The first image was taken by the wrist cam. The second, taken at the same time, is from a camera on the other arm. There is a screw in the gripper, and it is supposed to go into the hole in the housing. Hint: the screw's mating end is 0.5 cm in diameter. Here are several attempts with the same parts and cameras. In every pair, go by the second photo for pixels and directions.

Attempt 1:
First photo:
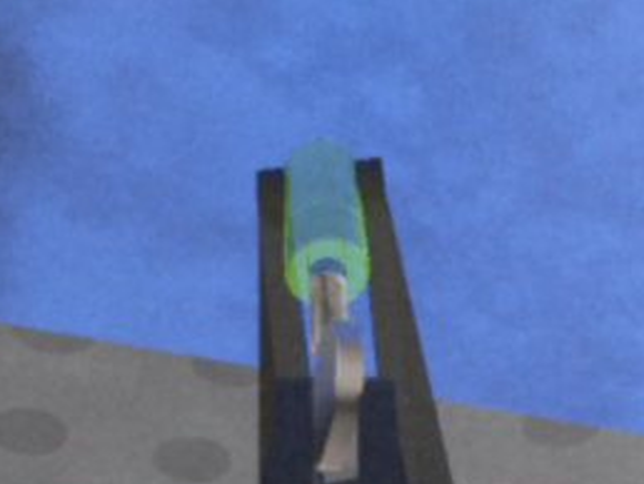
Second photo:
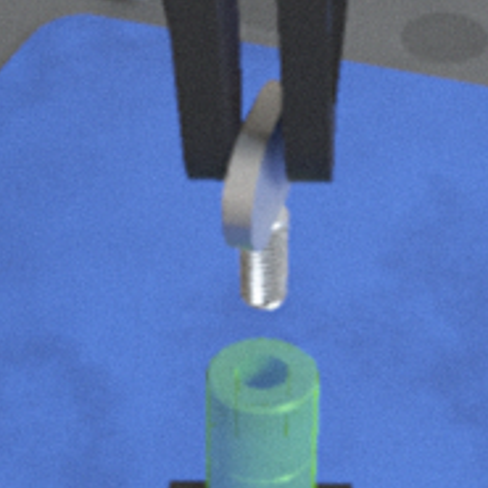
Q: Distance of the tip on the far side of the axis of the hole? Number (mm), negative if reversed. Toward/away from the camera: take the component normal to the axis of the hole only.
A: +3.7
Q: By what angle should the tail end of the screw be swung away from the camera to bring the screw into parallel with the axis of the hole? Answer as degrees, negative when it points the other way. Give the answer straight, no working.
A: +9

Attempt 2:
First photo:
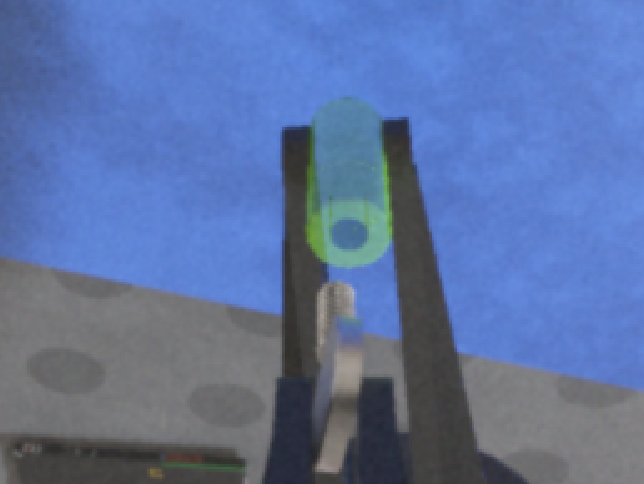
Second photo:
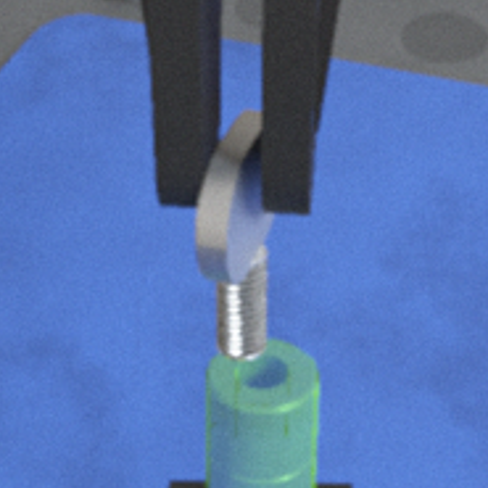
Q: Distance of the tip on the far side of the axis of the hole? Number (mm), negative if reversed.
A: -4.5
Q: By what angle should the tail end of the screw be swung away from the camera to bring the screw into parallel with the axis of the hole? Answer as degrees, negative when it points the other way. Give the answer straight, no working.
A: 0
